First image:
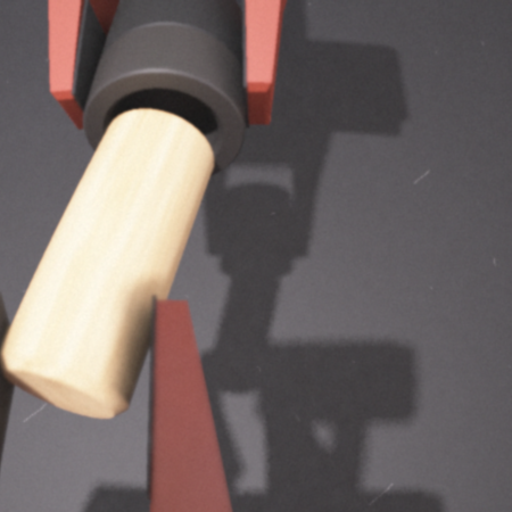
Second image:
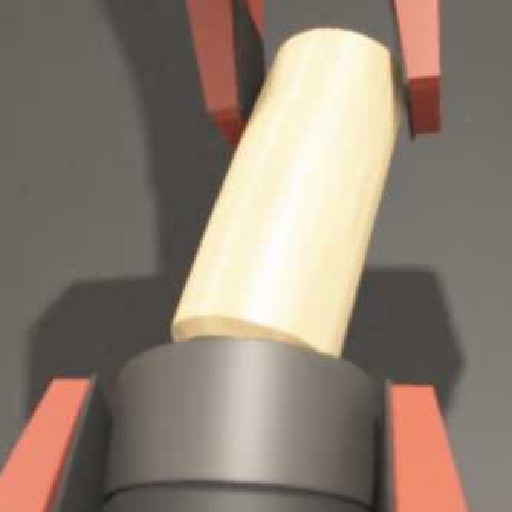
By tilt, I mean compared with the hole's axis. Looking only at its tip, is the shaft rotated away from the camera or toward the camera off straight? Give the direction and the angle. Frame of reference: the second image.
Away from the camera, 3°
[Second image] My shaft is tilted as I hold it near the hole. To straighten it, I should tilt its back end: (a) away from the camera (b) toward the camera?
a
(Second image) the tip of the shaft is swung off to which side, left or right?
left
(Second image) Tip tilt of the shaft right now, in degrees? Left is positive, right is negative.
+11°
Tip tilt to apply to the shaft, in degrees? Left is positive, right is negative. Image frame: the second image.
-11°
